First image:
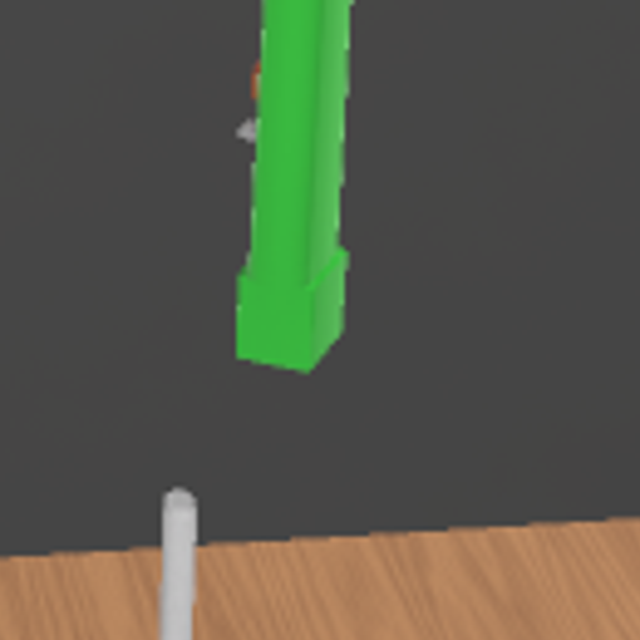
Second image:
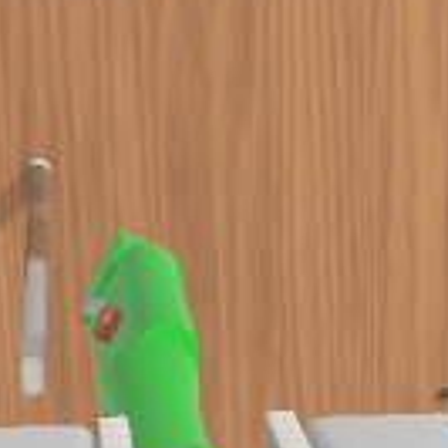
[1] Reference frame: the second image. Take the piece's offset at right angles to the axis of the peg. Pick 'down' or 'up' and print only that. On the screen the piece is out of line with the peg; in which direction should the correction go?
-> down
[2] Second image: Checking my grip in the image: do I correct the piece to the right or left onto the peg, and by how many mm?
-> Left, 11.6 mm
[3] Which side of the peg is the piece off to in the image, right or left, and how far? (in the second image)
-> Right, 11.6 mm
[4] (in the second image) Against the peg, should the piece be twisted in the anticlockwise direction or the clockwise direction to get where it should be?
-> anticlockwise
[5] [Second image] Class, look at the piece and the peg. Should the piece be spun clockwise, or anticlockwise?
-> anticlockwise
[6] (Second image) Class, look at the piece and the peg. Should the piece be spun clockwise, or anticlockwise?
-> anticlockwise
